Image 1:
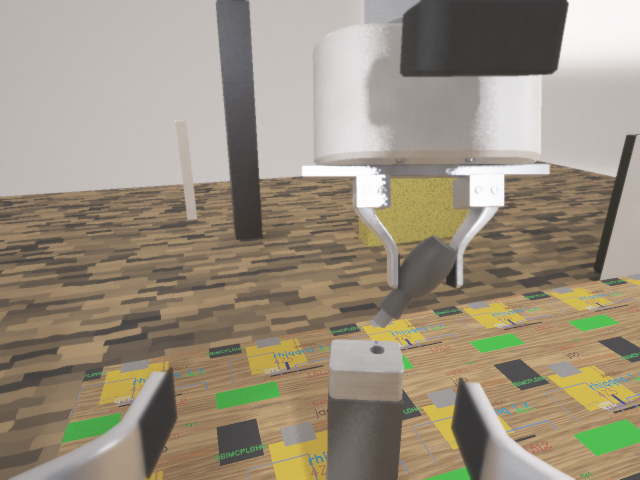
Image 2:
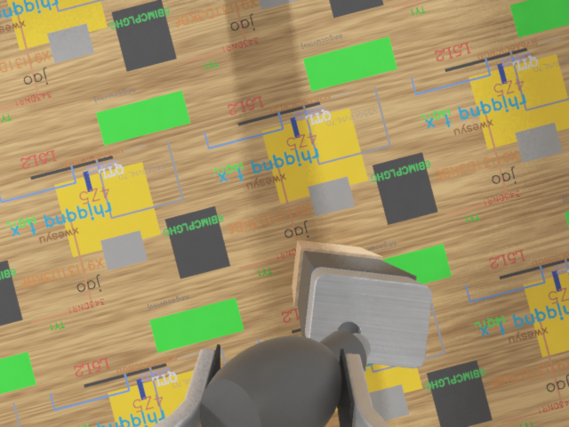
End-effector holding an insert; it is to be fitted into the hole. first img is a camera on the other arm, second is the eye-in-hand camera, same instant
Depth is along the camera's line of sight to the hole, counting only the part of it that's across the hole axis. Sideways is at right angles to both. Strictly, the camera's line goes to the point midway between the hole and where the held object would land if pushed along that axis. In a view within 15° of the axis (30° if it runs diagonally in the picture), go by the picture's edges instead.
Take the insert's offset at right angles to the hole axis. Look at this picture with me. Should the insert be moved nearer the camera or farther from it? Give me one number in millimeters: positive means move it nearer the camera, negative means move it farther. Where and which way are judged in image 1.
-1.4 mm
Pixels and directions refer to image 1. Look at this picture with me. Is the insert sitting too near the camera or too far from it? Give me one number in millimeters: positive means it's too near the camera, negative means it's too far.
+1.4 mm
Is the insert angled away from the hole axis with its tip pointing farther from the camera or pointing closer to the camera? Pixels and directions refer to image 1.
Closer
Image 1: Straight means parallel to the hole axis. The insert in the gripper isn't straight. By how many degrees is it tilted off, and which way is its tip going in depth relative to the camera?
7°, tip toward the camera
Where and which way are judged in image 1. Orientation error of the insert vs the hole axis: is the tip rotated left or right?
Left
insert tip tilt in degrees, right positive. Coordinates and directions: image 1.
-34
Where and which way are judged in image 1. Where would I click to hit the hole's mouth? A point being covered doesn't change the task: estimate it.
(377, 349)
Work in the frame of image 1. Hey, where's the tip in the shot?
(379, 323)
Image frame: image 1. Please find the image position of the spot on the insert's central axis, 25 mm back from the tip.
(406, 290)
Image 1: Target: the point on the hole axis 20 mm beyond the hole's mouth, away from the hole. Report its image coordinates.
(378, 319)
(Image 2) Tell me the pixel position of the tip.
(358, 346)
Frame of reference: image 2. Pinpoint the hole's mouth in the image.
(349, 334)
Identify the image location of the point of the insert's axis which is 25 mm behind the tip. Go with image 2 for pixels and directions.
(316, 371)
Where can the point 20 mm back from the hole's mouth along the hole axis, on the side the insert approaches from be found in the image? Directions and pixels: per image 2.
(359, 353)
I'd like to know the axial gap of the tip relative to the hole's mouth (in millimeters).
18.6
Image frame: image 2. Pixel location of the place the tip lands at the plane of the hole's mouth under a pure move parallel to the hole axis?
(348, 329)
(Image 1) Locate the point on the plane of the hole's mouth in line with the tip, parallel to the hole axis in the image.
(377, 351)
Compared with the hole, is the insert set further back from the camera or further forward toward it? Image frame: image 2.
Further forward
